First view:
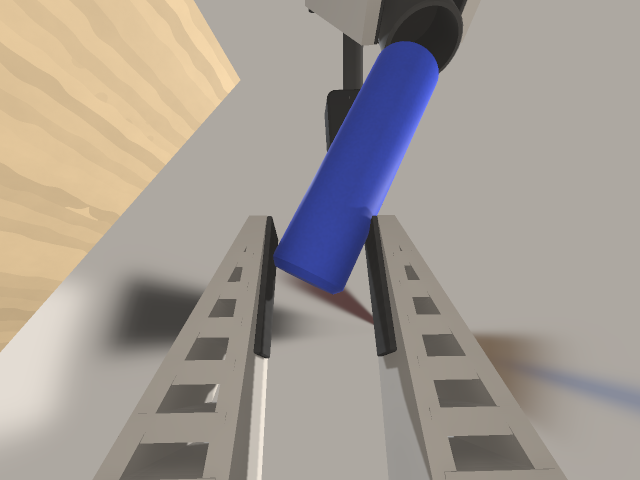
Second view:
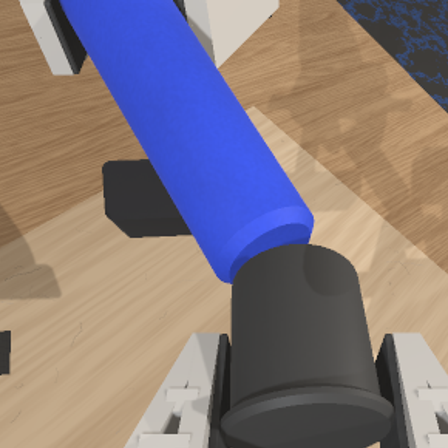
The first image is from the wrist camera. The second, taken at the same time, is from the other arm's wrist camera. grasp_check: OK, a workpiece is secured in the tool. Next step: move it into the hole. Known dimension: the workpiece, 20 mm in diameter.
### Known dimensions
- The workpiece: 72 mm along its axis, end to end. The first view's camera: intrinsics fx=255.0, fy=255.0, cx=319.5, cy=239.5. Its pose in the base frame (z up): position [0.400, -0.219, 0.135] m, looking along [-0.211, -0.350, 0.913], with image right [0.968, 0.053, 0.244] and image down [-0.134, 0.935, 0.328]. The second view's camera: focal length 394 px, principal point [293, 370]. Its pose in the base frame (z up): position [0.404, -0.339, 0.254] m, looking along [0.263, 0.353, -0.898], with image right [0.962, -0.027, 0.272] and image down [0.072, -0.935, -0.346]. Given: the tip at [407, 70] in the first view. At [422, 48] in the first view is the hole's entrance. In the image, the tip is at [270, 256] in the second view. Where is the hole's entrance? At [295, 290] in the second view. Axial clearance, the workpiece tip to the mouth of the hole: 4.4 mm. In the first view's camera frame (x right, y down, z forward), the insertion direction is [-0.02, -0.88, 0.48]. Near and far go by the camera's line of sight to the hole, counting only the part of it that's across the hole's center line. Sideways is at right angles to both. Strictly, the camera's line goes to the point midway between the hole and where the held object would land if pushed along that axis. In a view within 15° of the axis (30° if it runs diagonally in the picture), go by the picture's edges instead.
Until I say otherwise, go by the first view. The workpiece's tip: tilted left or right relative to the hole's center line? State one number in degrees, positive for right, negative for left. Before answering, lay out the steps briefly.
Tip at [407, 70]
50 mm back along its center line: [340, 207]
If it were straight, that would be at [448, 198]
The difference has a component of 105.2 px left
At about 4.14 px/mm, that's 105.2 / 4.14 = 25.4 mm
Its back end leans asin(25.4 / 50) = 31° that way, so its tip points right
Final answer: +31
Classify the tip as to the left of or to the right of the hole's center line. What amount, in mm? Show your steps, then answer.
Tip at [407, 70], hole at [422, 48]
Gap along the axis ≈ 4.4 mm
Pushed straight in, it lands at [404, 62]
Its miss has a component of 22.2 px left
Scale that way ≈ 3.82 px/mm
Offset = 22.2 / 3.82 = 5.8 mm
Final answer: left, 5.8 mm
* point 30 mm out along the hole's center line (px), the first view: [447, 109]
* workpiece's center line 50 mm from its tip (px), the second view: [147, 57]
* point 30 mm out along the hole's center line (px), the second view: [285, 183]
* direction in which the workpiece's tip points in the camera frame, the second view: [0.50, 0.85, -0.18]
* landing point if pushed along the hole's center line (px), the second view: [271, 275]
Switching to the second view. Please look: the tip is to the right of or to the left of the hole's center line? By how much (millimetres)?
left, 4.0 mm
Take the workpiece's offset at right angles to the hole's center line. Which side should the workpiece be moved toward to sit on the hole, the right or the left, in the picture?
right
